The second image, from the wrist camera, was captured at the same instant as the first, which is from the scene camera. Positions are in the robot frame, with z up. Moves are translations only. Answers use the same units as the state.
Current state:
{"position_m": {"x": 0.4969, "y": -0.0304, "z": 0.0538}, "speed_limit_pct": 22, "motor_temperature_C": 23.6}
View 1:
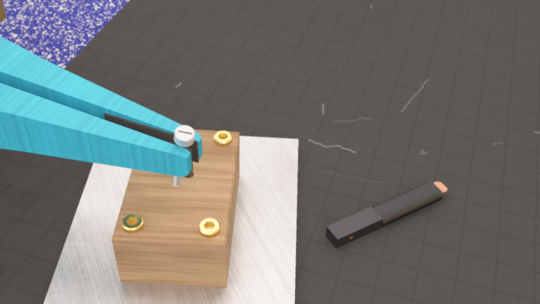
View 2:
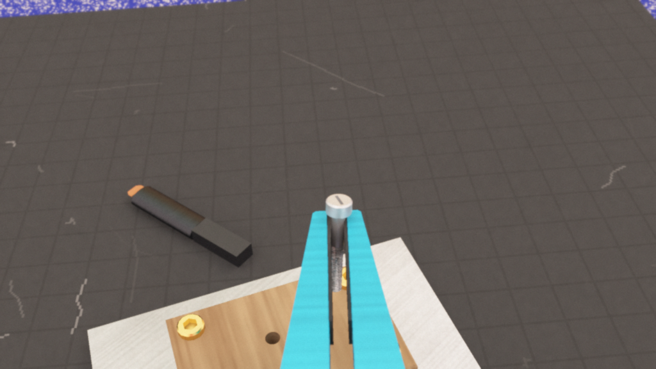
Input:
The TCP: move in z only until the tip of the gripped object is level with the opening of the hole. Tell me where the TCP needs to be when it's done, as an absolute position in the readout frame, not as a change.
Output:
{"x": 0.4969, "y": -0.0304, "z": 0.0415}
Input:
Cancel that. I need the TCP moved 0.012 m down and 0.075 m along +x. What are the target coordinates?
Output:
{"x": 0.5719, "y": -0.0304, "z": 0.0418}
